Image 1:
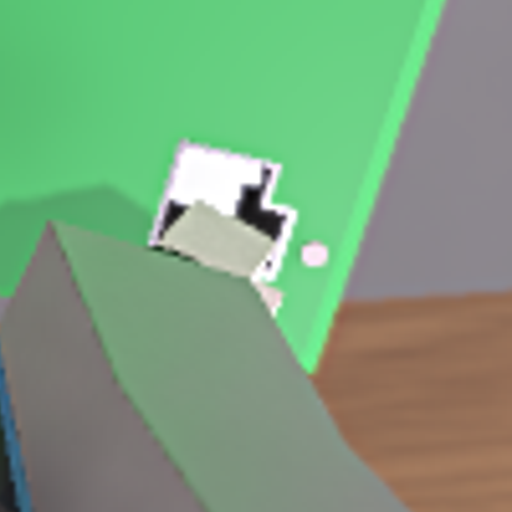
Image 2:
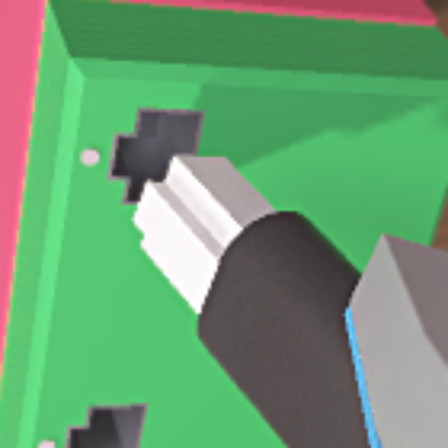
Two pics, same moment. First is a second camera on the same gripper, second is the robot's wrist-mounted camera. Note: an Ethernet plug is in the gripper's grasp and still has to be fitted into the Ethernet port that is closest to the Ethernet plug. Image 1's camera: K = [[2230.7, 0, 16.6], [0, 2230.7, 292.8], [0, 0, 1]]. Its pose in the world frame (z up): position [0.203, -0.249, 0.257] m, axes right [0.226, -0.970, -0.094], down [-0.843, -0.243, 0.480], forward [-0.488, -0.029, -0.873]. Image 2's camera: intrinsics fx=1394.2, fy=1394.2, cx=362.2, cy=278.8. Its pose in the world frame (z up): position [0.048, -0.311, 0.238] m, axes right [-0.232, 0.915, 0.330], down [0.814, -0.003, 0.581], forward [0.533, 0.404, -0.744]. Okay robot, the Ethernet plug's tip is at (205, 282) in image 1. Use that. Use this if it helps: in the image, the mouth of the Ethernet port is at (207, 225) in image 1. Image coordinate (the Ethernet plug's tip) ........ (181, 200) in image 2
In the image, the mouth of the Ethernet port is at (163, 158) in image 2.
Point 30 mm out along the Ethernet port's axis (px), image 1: (198, 435)
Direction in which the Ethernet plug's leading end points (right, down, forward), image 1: [0.36, -0.36, 0.86]
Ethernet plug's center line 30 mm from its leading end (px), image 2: (334, 370)
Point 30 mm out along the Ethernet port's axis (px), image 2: (231, 315)
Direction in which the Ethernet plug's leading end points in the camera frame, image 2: [-0.57, -0.58, 0.58]
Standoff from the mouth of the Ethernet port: 9 mm
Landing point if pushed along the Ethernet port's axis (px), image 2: (163, 157)
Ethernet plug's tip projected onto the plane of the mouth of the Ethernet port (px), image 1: (207, 226)
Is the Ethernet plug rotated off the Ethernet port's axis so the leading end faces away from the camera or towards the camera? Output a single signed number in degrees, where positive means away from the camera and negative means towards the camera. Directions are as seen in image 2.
-10
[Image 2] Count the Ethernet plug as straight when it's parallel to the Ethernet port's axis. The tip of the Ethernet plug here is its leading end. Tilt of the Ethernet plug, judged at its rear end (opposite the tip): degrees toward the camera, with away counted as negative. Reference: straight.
-10°
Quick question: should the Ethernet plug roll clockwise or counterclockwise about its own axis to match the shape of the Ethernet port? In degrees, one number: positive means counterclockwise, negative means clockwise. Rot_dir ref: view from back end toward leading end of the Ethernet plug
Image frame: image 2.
10
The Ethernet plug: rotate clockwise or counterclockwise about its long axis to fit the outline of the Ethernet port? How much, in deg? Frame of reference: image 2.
Counterclockwise, 10°
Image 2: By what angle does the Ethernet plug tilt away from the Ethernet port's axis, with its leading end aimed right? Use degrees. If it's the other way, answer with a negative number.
-13
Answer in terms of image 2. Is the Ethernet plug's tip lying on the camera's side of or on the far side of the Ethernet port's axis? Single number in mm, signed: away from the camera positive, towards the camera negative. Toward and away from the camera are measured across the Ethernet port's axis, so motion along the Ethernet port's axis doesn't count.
0
